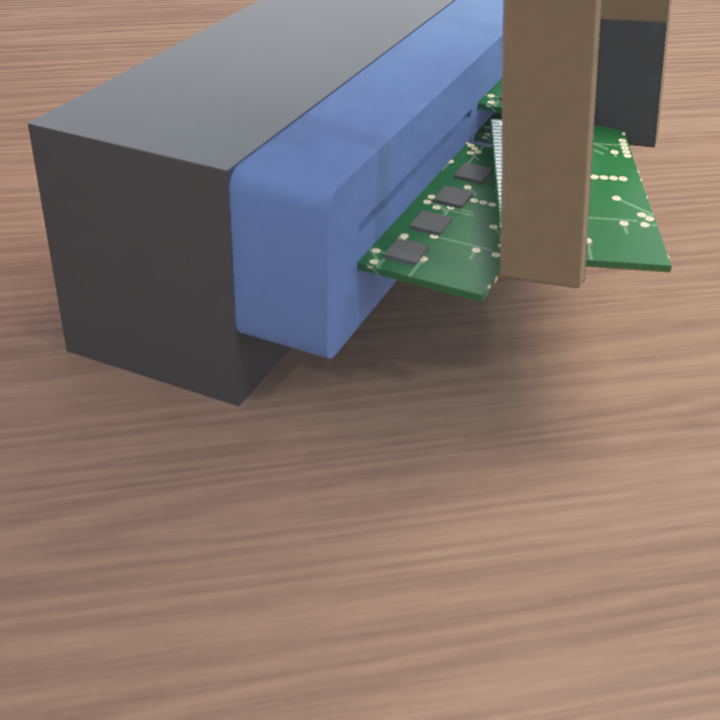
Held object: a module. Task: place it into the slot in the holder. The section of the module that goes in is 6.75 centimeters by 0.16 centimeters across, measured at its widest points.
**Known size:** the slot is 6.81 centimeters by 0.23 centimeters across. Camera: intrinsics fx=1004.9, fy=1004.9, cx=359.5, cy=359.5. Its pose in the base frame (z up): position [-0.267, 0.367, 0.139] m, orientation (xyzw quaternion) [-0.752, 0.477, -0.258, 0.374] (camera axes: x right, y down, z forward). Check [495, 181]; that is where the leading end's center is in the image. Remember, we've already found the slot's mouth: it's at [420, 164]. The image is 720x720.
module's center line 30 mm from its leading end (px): [630, 190]
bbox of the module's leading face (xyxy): [489, 120, 502, 257]
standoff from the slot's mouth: 16.5 mm
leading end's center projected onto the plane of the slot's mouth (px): [426, 166]
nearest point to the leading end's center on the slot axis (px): [491, 180]
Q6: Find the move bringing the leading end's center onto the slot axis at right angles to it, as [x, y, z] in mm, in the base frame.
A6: [-3.6, 0.0, 1.8]
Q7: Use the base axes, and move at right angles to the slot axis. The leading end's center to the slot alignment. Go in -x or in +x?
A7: -x
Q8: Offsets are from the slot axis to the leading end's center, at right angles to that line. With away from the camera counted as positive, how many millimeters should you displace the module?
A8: -4.0 mm
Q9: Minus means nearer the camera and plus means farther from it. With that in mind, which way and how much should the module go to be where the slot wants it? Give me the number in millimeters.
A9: -4.0 mm
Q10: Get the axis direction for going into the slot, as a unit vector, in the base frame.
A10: [0.00, 1.00, 0.00]
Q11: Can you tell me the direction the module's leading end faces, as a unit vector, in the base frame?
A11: [-0.35, 0.94, 0.01]
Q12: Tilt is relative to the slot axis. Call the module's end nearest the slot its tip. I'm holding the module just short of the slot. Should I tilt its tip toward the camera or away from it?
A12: Away from the camera.
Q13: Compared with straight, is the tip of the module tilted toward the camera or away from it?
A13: The tip is tilted 19° toward the camera.
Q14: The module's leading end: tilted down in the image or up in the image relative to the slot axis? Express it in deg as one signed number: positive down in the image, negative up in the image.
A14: 8
